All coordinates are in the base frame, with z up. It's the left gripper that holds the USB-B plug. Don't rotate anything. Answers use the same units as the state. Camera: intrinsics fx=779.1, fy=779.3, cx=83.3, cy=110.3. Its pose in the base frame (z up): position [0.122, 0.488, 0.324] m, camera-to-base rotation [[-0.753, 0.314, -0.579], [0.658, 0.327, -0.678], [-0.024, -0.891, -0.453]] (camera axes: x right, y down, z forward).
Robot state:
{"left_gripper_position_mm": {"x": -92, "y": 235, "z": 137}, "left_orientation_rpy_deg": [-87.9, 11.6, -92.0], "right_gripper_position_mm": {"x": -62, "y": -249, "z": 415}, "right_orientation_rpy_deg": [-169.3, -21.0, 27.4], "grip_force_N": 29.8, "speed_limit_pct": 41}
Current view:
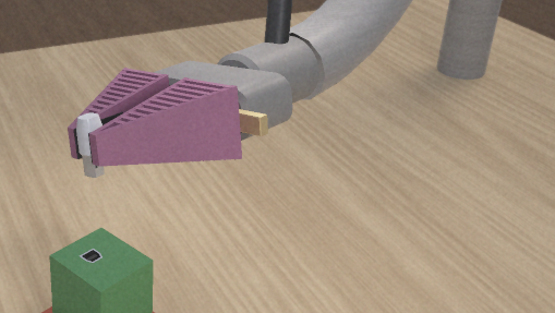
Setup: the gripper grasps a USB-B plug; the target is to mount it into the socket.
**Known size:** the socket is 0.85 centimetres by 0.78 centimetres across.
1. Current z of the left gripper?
137 mm
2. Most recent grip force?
29.8 N
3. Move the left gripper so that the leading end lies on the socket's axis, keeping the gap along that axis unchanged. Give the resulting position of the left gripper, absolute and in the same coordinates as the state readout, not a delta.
{"x": -98, "y": 224, "z": 137}
